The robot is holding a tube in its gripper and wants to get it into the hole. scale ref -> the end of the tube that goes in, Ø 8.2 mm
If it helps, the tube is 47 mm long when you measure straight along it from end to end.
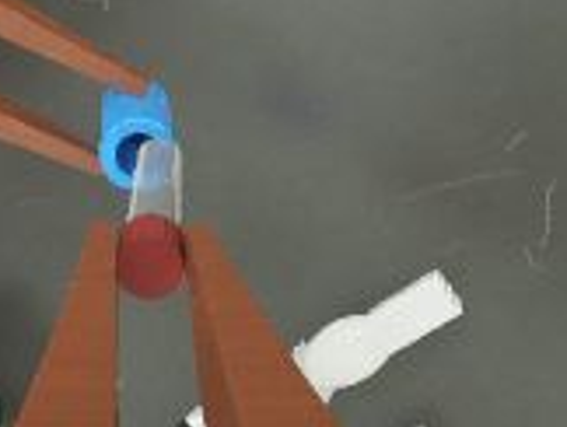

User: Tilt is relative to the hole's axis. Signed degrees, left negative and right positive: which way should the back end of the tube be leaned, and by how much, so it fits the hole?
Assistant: +4°
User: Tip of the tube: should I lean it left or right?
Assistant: Left.
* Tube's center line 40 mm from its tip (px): x=151, y=247
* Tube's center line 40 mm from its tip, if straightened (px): x=171, y=244
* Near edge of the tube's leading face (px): x=157, y=137
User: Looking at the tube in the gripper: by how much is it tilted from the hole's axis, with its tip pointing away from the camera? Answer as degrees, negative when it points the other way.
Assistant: 0
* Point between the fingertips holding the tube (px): x=149, y=235
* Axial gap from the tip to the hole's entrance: 0.4 mm
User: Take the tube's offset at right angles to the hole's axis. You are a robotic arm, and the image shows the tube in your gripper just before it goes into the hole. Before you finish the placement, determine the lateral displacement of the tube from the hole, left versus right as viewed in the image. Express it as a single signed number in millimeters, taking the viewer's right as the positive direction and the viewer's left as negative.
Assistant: +3.9 mm
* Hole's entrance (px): x=139, y=156
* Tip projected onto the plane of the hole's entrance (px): x=159, y=155
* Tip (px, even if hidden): x=159, y=156
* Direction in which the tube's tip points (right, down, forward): [0.06, -0.39, 0.92]
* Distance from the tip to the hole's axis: 3.9 mm
